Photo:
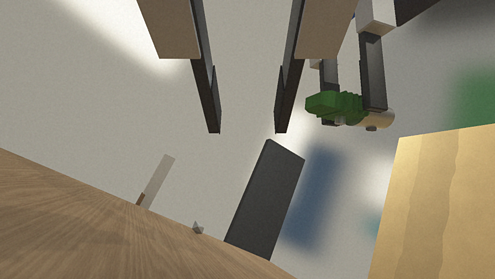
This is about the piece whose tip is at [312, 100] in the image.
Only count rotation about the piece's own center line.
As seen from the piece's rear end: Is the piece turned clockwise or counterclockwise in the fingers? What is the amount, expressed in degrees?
5.6 degrees counterclockwise
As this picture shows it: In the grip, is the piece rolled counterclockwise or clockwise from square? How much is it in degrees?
5.6 degrees clockwise
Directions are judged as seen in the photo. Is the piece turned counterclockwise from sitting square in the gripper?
no
